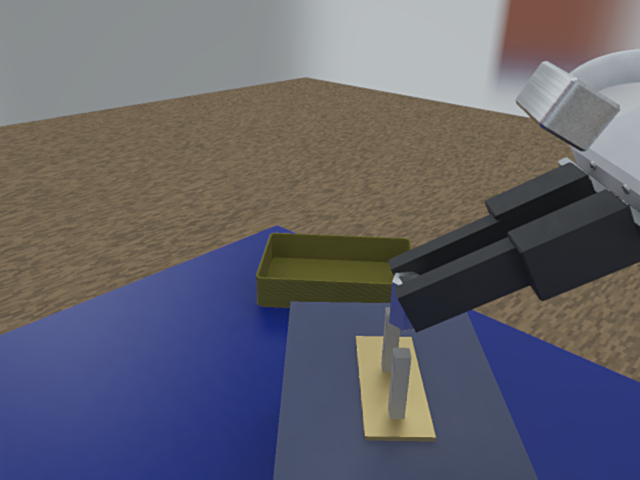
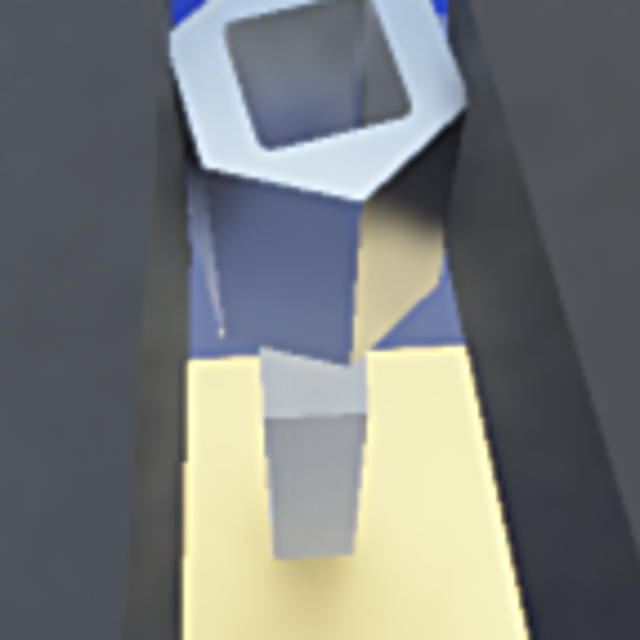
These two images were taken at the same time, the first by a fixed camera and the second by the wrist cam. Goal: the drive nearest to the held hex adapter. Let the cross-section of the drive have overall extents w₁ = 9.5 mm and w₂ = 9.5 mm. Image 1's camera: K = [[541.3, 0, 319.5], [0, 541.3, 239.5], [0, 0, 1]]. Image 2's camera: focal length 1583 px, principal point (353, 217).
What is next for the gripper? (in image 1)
Twist the held hex adapter 13° clockwise, as seen from its rear end. Then guide it straight on.
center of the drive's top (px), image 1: (402, 352)
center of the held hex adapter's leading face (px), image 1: (405, 321)
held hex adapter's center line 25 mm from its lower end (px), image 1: (409, 282)
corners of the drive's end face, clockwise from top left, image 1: (393, 347), (409, 347), (411, 358), (395, 357)
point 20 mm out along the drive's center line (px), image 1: (405, 323)
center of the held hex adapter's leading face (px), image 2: (314, 256)
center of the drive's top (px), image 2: (313, 365)
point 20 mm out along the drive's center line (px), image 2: (314, 268)
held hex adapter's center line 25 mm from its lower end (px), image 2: (316, 82)
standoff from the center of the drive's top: 21.9 mm
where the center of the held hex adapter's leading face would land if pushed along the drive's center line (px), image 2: (313, 364)
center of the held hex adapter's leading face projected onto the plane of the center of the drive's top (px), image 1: (402, 352)
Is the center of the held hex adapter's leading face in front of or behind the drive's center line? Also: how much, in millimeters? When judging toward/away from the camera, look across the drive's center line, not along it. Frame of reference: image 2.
behind, 0.1 mm
